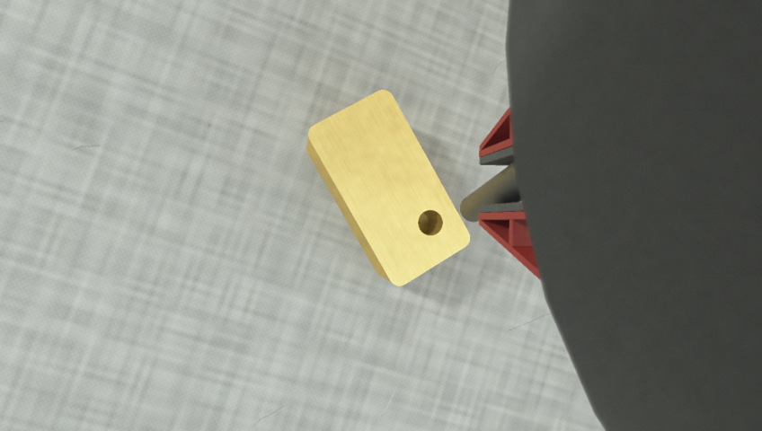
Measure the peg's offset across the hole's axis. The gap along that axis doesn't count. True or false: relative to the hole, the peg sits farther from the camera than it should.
True
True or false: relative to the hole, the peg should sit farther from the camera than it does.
False
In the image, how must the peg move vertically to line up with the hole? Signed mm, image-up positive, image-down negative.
-4 mm
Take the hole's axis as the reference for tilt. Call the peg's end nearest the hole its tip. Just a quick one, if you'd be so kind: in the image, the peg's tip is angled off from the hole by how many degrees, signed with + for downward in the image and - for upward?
+7.2°
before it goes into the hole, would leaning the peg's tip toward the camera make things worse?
no
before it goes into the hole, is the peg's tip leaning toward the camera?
no
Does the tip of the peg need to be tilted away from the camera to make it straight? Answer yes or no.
no
